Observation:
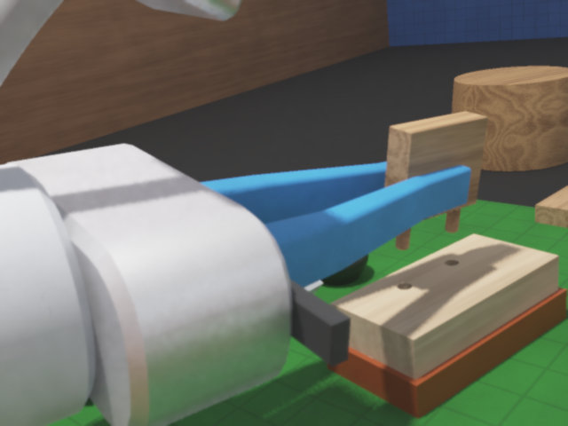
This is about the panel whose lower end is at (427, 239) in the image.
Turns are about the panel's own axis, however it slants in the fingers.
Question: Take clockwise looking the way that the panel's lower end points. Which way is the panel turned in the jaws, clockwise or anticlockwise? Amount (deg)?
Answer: 0.0 degrees
